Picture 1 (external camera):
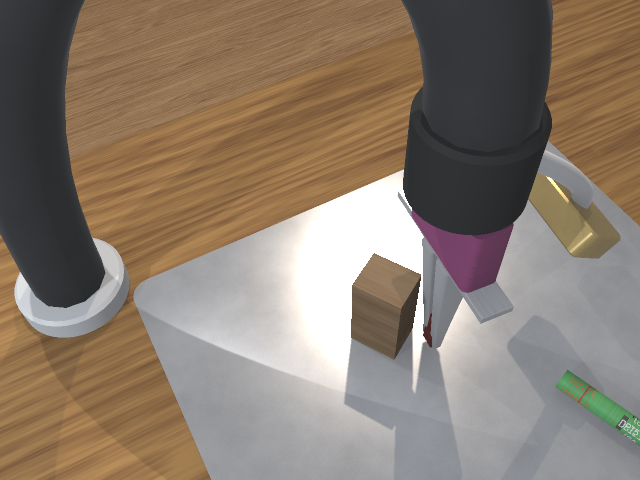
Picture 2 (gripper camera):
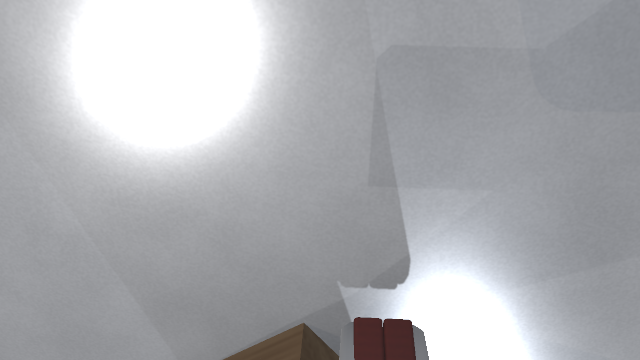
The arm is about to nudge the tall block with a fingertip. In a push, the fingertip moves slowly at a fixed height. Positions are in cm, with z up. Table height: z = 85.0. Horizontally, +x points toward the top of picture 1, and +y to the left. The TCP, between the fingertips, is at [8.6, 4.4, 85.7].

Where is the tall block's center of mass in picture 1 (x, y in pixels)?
[384, 308]
